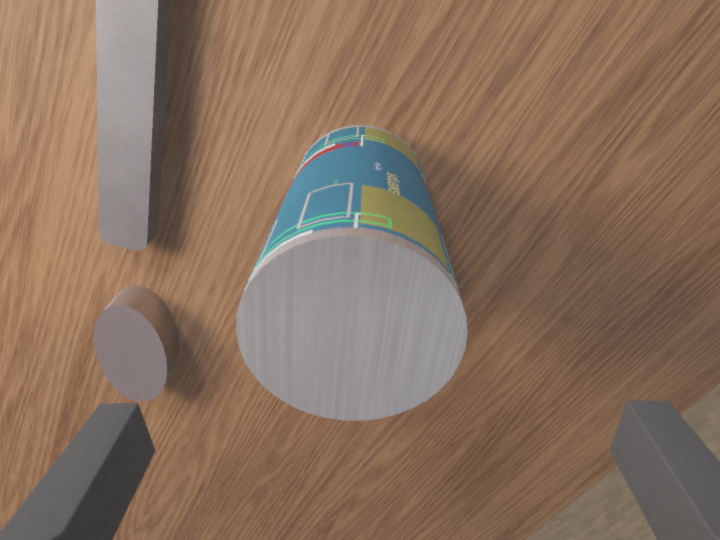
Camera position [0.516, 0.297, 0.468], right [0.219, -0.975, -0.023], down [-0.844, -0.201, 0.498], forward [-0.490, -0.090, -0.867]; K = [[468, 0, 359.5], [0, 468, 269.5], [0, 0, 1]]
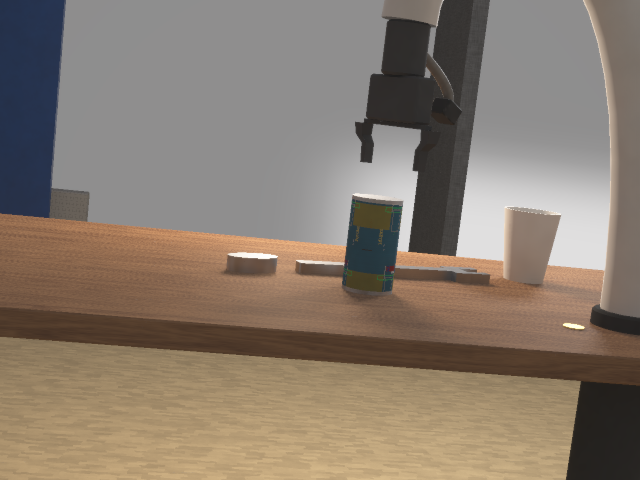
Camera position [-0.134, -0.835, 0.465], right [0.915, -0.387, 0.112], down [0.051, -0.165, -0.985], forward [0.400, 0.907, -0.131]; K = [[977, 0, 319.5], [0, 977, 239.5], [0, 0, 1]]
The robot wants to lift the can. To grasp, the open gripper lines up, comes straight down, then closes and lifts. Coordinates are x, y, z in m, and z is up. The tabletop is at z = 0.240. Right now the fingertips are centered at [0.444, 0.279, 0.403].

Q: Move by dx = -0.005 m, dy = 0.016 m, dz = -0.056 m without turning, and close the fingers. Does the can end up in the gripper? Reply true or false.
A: true

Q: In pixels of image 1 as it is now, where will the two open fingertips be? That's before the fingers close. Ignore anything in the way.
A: [170, 288] and [476, 284]

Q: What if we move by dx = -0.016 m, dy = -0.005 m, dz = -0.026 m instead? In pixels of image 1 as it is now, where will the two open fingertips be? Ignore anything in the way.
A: [207, 395] and [561, 393]

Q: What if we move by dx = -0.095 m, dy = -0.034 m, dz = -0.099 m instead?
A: [301, 412] and [494, 411]

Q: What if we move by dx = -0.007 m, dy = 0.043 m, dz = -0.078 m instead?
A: [114, 243] and [385, 238]

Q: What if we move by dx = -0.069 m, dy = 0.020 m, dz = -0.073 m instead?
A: [173, 393] and [404, 391]

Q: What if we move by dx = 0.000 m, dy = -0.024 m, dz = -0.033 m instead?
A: [288, 345] and [643, 342]

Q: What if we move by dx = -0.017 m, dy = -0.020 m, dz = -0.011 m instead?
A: [249, 453] and [640, 452]
